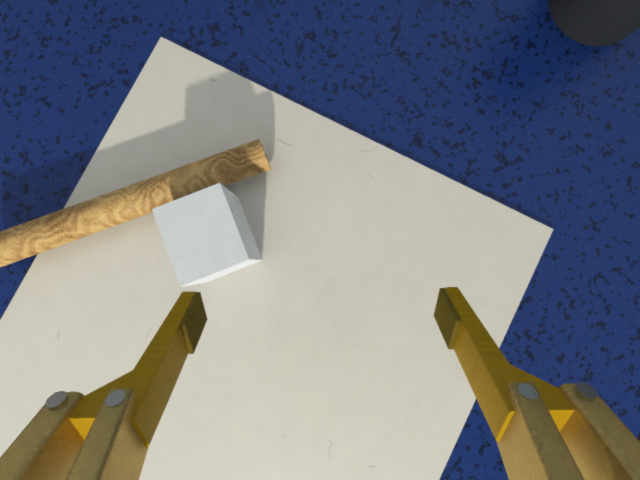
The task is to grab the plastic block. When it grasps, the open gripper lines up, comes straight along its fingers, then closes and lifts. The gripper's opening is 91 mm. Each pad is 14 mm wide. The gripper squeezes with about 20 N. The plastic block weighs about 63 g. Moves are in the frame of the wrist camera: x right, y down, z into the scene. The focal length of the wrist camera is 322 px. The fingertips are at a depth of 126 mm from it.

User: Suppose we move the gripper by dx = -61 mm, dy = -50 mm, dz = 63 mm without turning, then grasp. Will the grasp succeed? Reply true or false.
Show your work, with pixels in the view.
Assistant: Open fingertips: [138, 197] and [293, 195]
Their height above the table: 26 mm
Way in: clear.
The fingers overlap it by 22 mm from their tips.
Width at the pads: 42 mm
Once gripped, the pads press on it about 5° from head-on.
Weight: about 63 g
Center of mass: [212, 237]
The pads can hold that.
Answer: true
